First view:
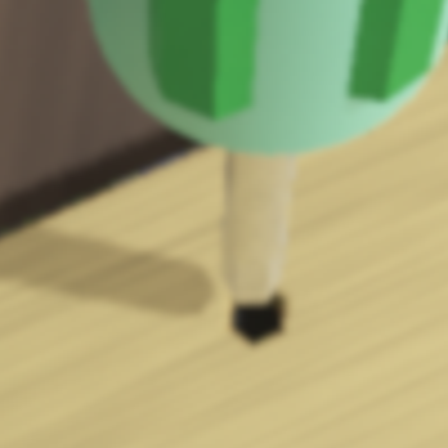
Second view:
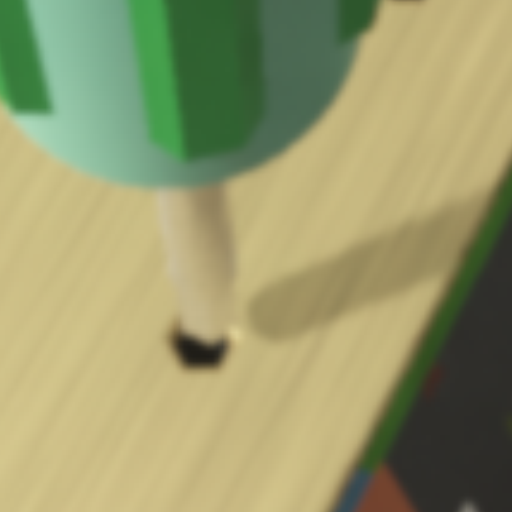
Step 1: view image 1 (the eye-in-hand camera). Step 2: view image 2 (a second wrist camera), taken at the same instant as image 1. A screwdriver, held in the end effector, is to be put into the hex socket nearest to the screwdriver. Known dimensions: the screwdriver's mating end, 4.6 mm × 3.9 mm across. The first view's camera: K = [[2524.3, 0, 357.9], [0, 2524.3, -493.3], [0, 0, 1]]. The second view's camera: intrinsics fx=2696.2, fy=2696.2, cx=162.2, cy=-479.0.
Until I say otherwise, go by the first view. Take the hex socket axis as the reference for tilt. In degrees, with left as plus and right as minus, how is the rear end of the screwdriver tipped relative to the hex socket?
-2°
